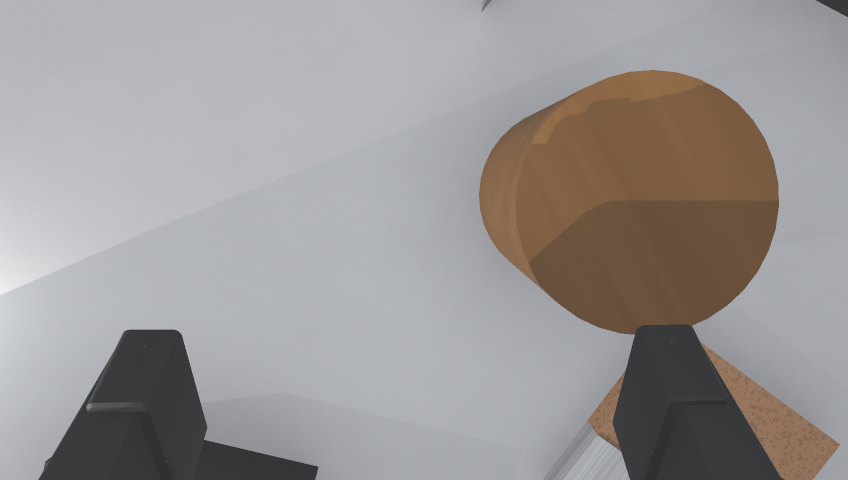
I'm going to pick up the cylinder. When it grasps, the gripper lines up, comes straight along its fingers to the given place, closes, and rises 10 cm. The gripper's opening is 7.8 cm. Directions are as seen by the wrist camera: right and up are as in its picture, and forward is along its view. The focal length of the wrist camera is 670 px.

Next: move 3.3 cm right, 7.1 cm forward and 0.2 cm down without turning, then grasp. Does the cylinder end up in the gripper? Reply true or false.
false

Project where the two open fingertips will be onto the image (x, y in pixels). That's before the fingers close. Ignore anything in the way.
[393, 337] and [662, 334]

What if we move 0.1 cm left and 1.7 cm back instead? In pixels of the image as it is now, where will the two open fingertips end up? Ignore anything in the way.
[155, 405] and [651, 399]

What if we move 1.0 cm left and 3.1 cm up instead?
[139, 210] and [566, 208]
